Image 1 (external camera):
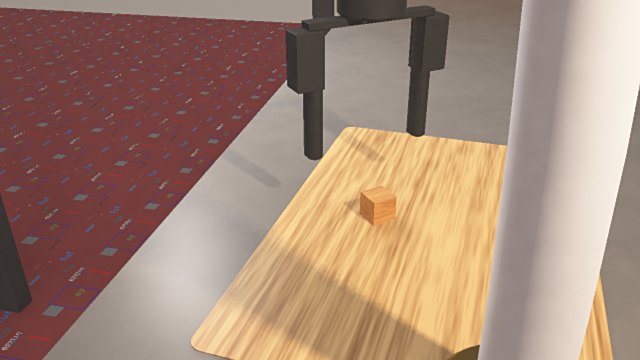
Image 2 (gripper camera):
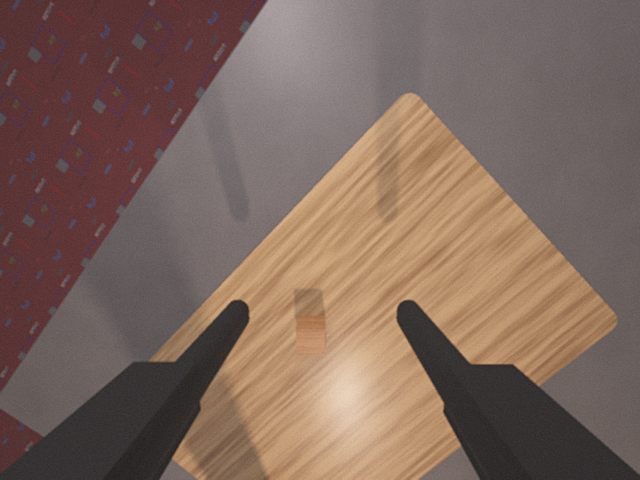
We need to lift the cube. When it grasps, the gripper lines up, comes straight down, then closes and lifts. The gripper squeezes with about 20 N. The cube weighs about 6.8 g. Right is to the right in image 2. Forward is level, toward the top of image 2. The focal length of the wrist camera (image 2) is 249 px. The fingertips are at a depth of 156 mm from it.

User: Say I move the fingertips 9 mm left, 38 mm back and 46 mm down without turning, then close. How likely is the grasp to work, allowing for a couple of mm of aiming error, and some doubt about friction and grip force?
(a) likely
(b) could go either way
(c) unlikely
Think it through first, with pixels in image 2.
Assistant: Open fingertips: (257, 330) and (366, 331)
Their height above the table: 6 mm
Way in: clear.
The fingers overlap it by 16 mm from their tips.
Width at the pads: 21 mm
Once gripped, the pads press on it head-on.
Weight: about 6.8 g
Center of mass: (311, 334), 0 mm horizontally from the middle of where it's gripped
The pads can hold that.
Answer: a

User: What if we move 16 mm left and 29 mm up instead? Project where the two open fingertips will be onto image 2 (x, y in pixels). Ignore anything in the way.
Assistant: (202, 337) and (379, 338)

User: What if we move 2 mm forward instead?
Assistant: (249, 310) and (396, 310)

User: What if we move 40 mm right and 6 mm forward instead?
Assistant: (314, 304) and (462, 305)
